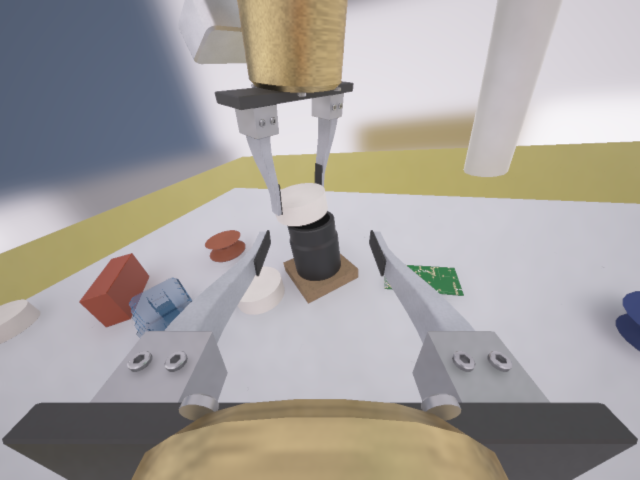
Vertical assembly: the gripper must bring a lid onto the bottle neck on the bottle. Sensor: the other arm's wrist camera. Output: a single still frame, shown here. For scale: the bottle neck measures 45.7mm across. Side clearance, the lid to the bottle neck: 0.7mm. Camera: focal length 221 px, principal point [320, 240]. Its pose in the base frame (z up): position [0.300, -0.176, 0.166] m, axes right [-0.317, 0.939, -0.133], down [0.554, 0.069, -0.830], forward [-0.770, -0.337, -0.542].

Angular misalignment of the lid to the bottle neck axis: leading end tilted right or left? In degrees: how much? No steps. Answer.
Right, 2°
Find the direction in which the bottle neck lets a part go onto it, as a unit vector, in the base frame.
[0.00, 0.00, -1.00]
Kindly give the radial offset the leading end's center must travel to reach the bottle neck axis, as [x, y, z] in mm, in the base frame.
[2.5, 8.4, 0.0]
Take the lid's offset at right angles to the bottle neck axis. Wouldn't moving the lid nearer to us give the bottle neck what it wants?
Yes
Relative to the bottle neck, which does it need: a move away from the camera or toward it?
toward
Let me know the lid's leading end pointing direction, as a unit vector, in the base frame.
[-0.07, 0.02, -1.00]
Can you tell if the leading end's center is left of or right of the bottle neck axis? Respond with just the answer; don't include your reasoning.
Left
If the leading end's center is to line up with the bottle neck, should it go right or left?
Right
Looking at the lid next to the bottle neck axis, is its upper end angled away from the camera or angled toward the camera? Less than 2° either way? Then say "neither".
Toward
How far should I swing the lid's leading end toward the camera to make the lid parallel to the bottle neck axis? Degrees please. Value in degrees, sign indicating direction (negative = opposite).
+3
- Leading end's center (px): [302, 211]
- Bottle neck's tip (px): [310, 219]
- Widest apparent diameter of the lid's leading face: 52 px
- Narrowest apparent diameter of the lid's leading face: 25 px
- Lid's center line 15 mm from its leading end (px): [298, 197]
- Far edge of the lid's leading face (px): [300, 200]
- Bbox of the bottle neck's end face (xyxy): [287, 209, 333, 231]
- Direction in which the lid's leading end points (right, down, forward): [0.17, 0.79, 0.59]
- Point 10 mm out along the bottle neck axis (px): [308, 209]
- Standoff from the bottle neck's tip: 6.6 mm
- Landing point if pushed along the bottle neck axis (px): [303, 217]
